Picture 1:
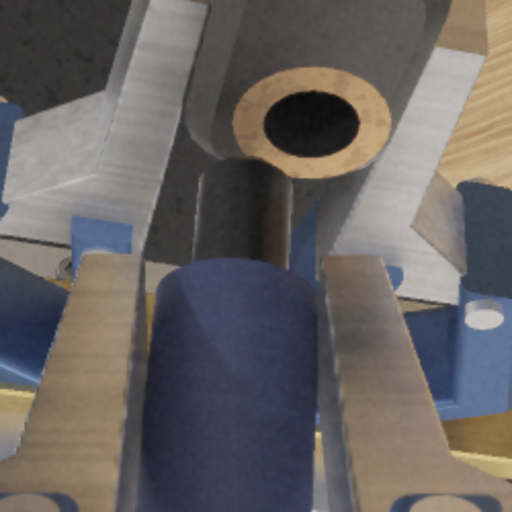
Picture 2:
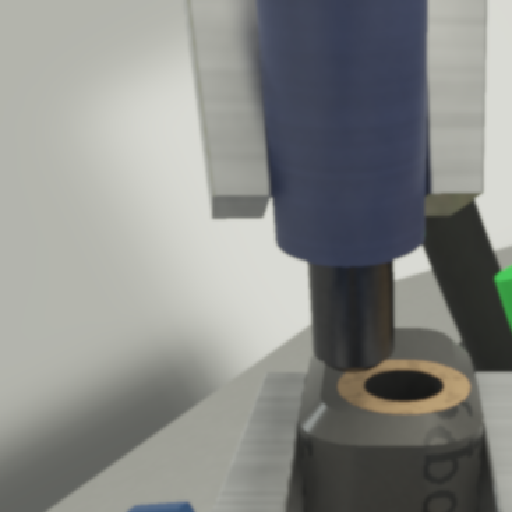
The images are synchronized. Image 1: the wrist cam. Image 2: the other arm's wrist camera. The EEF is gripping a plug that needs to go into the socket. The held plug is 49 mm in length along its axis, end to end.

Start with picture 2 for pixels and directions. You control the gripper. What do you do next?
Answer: Swing the plug's tail end 6.9 deg away from the viewer, pivoting on its tip. Shift the plug 5.6 mm to the right and 3.2 mm away from the viewer. Then slide it straight in.
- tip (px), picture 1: [246, 174]
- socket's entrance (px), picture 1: [311, 125]
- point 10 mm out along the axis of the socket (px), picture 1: [311, 204]
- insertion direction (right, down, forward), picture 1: [0.03, -0.82, 0.58]
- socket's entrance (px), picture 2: [403, 385]
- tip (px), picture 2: [353, 358]
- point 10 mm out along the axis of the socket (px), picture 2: [404, 302]
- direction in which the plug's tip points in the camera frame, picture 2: [0.01, 0.84, 0.55]
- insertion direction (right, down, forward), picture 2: [0.00, 0.90, 0.44]
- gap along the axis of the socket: 4.7 mm
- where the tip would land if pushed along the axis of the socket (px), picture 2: [354, 397]
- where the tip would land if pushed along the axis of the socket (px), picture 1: [247, 138]
